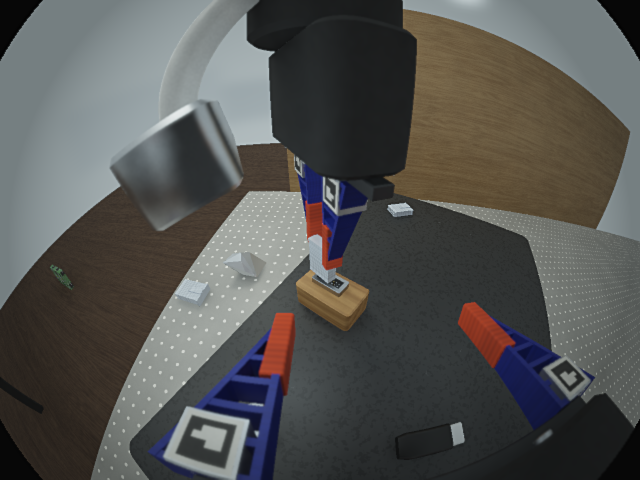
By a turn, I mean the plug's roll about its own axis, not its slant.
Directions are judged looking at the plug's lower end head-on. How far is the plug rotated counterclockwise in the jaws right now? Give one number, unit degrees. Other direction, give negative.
-19
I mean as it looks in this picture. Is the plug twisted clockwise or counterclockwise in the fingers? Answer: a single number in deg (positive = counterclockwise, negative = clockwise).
19
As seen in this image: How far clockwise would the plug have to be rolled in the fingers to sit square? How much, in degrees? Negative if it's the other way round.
19
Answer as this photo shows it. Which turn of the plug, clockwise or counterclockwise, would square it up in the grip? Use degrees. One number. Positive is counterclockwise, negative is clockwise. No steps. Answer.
-19
